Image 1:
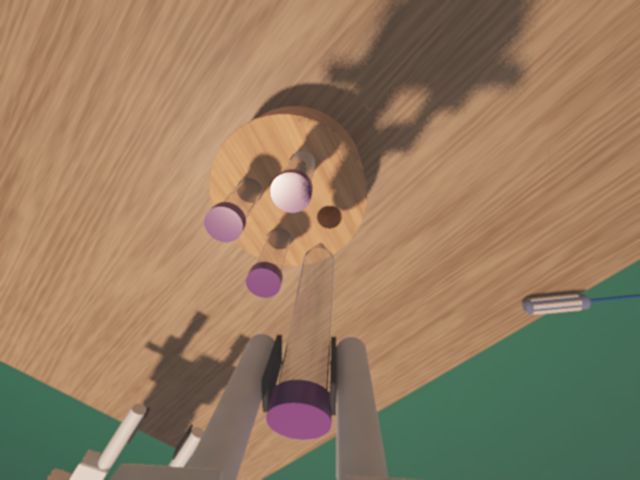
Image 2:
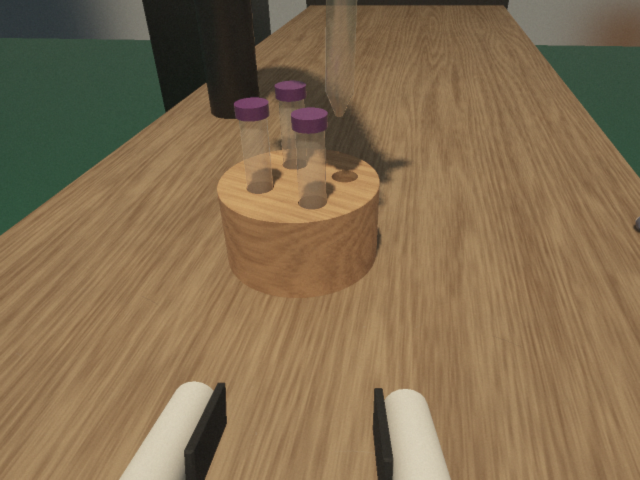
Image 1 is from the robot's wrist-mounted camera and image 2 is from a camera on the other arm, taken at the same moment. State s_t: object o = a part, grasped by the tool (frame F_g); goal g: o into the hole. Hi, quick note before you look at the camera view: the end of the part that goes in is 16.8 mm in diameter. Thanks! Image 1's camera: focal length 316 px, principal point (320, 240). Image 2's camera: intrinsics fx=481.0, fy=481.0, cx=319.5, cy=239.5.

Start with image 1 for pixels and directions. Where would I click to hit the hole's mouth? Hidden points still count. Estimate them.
(329, 217)
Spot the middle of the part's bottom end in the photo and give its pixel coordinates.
(320, 245)
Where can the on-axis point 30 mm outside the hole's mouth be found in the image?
(328, 236)
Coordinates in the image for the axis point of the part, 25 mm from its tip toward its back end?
(317, 272)
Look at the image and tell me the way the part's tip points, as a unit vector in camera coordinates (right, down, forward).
[0.07, -0.52, 0.85]
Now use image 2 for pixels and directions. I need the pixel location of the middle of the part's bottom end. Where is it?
(339, 115)
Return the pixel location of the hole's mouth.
(344, 176)
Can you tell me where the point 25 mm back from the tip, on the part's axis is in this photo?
(340, 75)
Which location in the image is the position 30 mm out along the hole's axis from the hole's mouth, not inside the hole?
(344, 133)
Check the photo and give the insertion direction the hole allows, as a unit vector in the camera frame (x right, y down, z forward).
[0.03, 0.83, 0.56]
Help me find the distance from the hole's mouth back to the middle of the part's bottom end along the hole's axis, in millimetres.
42.3
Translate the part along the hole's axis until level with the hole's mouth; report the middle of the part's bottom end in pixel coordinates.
(339, 177)
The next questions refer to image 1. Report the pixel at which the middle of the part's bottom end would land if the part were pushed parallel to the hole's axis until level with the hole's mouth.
(323, 216)
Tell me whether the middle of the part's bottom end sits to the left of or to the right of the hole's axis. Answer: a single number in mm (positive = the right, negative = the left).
-4.1
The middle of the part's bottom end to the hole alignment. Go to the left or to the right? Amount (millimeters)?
4.1 mm right
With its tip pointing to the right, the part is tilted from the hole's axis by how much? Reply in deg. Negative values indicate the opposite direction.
1
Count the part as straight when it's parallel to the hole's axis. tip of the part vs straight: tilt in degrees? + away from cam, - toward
-4°
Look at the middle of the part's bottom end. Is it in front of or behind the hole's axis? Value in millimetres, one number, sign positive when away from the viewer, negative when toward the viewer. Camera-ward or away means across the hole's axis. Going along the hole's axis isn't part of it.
-0.2
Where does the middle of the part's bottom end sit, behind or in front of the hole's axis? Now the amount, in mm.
0.2 mm in front
